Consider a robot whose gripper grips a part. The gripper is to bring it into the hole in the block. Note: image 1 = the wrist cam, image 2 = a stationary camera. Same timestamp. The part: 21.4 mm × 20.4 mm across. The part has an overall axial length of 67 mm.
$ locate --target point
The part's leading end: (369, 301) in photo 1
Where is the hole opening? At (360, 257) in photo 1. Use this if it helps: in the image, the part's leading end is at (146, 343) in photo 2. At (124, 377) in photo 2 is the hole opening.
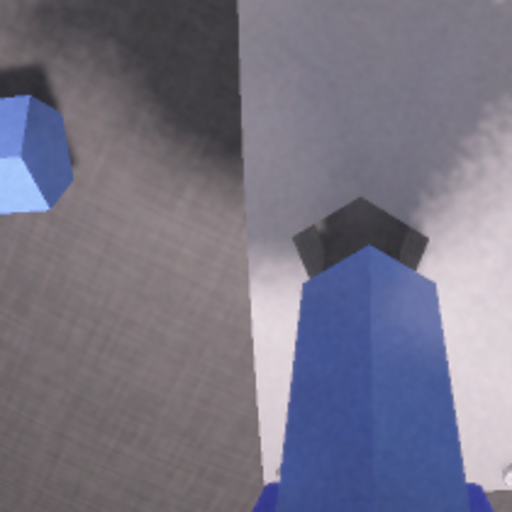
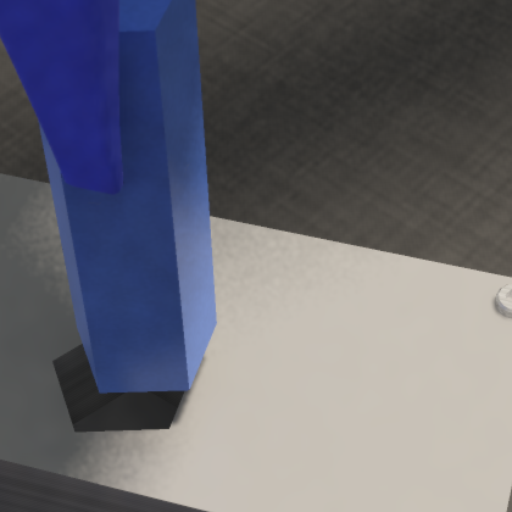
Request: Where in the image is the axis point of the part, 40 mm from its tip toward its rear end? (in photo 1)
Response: (371, 468)

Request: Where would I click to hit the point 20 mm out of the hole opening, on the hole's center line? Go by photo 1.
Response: (358, 323)

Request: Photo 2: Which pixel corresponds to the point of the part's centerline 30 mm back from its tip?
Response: (128, 204)

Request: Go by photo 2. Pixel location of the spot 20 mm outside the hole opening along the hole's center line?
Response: (111, 296)

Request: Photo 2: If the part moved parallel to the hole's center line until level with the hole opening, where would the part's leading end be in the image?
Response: (150, 375)

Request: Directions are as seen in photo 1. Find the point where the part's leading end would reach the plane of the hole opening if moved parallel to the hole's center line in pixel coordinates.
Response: (369, 275)

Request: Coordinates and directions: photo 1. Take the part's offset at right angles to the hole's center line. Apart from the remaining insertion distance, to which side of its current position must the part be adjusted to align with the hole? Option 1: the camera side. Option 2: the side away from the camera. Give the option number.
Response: 1

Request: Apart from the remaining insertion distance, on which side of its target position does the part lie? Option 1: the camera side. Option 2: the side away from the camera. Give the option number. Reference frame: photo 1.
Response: 2

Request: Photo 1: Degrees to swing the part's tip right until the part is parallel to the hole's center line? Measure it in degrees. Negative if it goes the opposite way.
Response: 1
